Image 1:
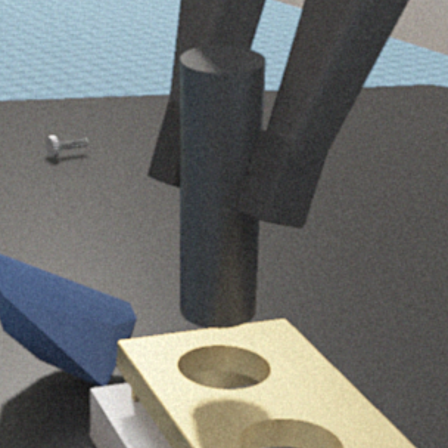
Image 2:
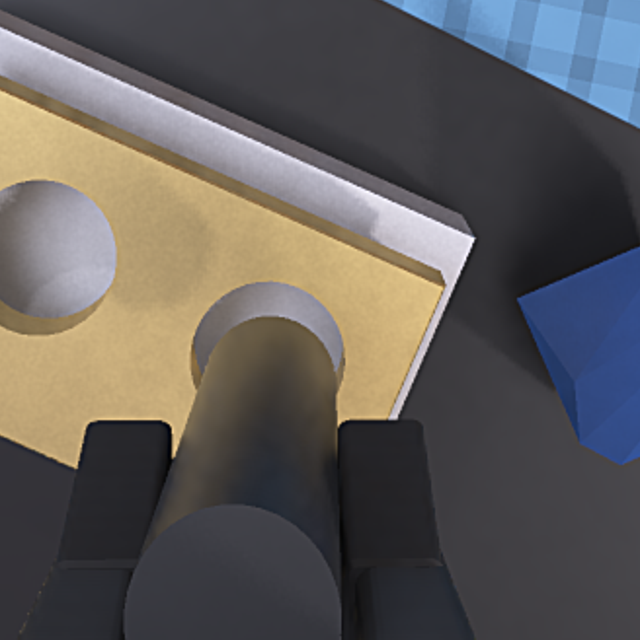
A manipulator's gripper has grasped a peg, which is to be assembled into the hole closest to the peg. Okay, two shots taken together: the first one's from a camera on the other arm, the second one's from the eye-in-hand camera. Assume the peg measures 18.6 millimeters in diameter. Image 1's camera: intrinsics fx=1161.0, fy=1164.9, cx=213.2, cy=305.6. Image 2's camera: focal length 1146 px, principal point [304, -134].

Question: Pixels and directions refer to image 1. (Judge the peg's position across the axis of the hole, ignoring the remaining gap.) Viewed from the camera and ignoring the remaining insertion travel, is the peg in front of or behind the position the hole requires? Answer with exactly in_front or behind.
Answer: in_front
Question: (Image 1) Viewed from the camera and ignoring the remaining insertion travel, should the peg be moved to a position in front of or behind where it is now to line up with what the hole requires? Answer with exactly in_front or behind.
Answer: behind
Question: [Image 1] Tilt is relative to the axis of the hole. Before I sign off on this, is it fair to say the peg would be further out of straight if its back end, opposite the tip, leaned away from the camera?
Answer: No
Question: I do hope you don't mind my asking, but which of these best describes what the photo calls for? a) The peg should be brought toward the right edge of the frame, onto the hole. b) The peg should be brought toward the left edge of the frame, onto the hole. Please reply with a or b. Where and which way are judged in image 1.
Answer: a
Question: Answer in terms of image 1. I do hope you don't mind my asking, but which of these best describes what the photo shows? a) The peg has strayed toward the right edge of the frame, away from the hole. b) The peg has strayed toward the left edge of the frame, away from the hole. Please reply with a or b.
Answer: b
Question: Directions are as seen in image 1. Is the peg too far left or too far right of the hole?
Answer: left
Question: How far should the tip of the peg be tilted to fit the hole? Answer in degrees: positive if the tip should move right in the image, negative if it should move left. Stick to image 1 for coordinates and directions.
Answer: -2°
